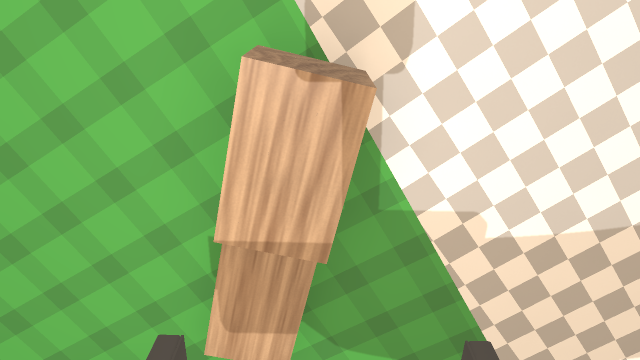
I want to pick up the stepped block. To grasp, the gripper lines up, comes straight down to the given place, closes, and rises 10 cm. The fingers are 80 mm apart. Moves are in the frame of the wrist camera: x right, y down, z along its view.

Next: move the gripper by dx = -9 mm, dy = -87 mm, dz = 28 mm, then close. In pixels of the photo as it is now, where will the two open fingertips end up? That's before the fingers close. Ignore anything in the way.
(186, 80) and (408, 86)

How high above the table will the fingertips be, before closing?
14 mm

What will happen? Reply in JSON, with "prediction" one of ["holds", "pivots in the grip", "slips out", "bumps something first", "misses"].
{"prediction": "holds"}

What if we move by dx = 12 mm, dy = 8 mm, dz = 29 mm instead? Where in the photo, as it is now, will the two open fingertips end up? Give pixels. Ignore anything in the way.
(247, 343) and (467, 347)

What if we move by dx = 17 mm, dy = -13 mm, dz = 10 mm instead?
(249, 303) and (502, 308)
